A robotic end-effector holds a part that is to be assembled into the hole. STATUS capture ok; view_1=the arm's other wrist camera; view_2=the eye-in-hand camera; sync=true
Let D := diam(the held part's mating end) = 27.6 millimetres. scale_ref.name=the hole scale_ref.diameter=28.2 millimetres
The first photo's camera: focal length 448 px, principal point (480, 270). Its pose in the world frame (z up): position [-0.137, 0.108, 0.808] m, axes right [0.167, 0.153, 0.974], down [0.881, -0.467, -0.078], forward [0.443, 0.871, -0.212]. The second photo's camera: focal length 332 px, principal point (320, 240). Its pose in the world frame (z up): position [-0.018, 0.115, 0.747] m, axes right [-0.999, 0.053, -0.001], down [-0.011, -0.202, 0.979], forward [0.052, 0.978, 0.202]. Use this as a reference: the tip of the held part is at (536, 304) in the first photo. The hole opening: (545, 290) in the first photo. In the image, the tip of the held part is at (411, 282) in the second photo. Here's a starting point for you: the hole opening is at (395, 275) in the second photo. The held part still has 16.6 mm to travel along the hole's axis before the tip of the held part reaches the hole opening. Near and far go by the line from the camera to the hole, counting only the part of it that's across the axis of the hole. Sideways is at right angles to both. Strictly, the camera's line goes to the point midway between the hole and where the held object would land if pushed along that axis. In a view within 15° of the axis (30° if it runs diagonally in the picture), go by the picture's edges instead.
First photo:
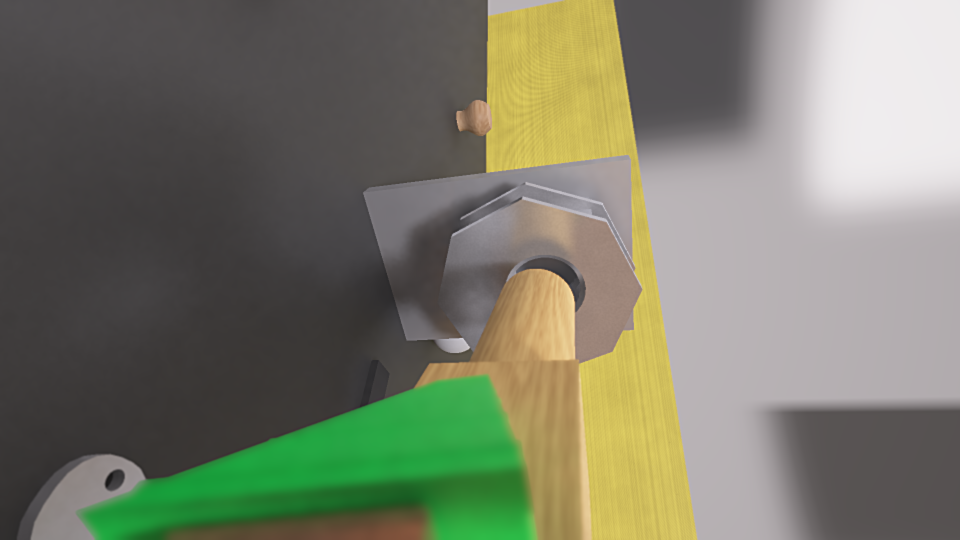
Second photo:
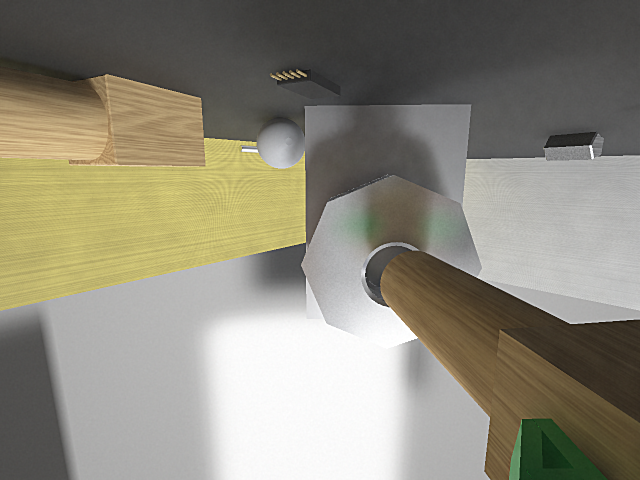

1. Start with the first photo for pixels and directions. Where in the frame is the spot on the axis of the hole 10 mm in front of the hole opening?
(544, 303)
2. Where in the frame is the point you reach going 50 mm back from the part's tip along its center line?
(521, 372)
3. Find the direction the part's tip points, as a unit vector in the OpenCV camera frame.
[0.20, -0.29, 0.94]
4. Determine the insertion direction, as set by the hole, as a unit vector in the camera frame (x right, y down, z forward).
[0.15, -0.47, 0.87]
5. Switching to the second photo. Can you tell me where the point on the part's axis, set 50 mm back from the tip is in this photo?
(487, 339)
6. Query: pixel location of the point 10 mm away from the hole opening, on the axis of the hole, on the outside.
(399, 282)
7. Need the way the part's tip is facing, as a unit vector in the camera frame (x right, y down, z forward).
[-0.14, -0.19, 0.97]
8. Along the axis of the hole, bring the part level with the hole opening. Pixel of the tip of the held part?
(404, 270)
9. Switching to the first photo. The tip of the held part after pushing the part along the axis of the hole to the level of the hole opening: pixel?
(538, 282)
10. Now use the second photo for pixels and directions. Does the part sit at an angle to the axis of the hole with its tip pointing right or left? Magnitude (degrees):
left, 10.0°
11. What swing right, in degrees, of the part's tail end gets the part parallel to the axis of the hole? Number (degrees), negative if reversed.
-10.0
